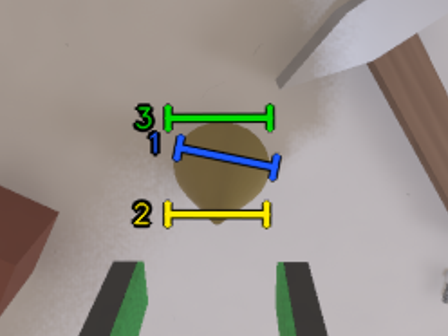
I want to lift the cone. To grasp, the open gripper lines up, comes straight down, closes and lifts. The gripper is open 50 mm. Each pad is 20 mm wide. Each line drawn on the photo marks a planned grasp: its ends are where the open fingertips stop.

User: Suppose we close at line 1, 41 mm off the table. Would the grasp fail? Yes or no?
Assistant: Yes
